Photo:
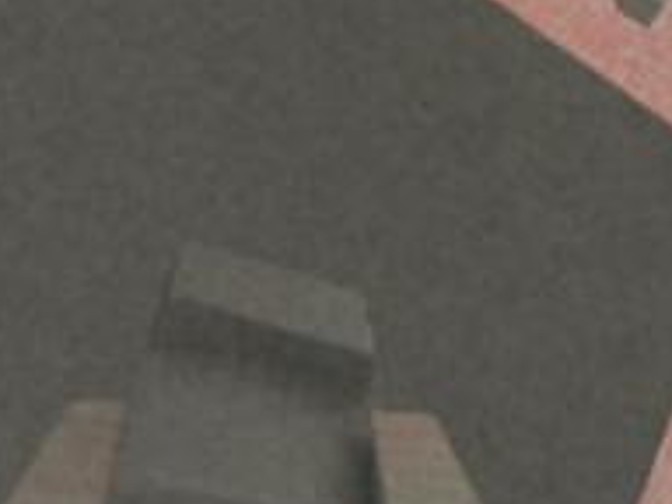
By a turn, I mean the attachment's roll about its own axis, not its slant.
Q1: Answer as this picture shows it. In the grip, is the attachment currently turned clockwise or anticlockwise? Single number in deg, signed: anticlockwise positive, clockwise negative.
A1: -16

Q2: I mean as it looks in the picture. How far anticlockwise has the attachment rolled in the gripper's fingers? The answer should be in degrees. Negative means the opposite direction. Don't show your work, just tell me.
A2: -16
